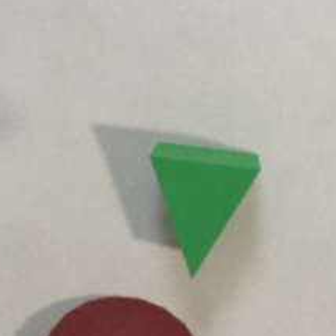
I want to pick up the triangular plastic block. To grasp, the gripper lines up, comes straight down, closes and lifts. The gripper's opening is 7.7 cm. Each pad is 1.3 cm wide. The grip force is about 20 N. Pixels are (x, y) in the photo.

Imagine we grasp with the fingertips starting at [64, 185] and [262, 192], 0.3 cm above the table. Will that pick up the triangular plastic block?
Yes
